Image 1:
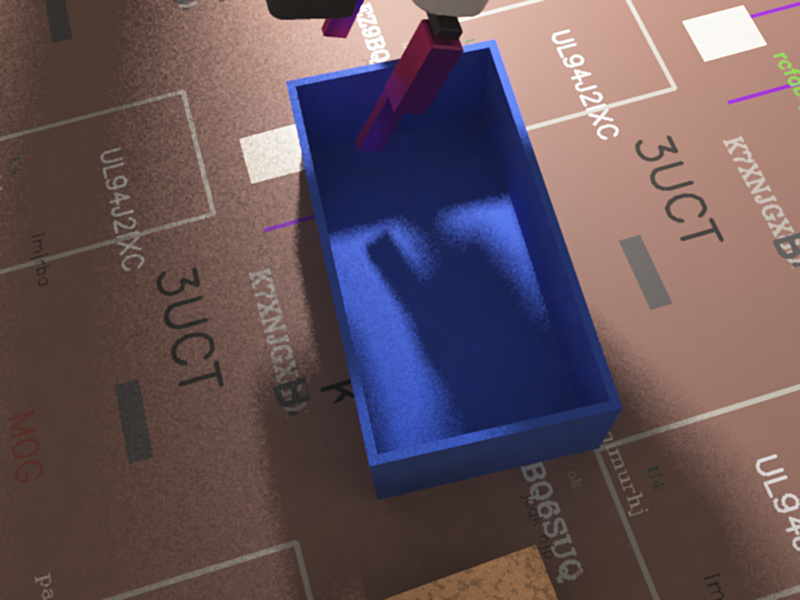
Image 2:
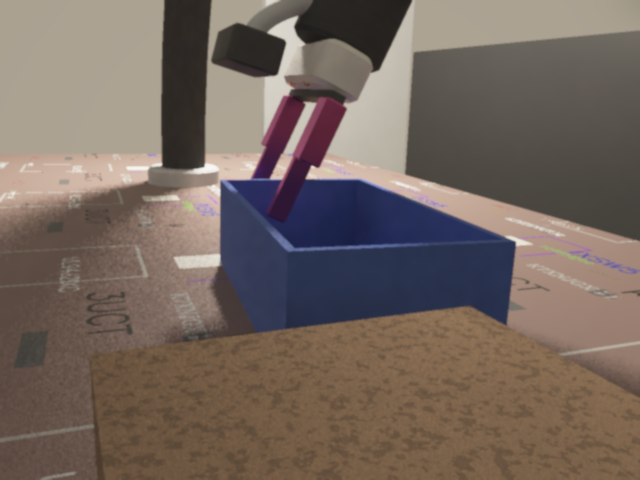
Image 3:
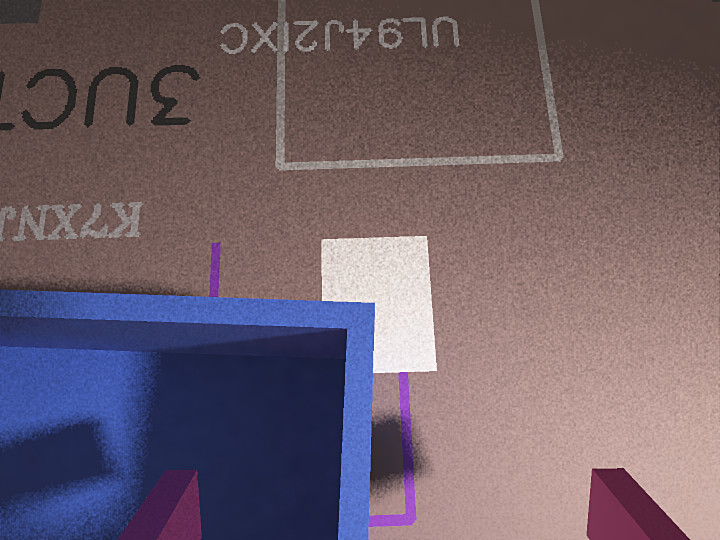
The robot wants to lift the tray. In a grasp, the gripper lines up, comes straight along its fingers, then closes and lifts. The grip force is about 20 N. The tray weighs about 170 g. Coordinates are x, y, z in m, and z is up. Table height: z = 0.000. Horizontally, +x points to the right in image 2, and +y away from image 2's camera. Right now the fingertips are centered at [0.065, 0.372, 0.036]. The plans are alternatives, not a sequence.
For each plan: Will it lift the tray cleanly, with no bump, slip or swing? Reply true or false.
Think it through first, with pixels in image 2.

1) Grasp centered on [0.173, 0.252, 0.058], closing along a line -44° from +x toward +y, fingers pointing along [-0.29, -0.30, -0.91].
Open fingertips: [395, 208] and [508, 230]
Their height above the table: 0.058 m
Way in: clear.
The fingers overlap it by 0.003 m from their tips.
They meet a corner or a slope.
That's too steep for friction to hold.
Answer: false

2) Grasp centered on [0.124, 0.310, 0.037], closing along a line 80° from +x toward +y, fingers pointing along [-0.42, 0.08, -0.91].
Open fingertips: [339, 242] and [354, 219]
Their height above the table: 0.037 m
Way in: a finger hits the tray at [379, 188].
Answer: false
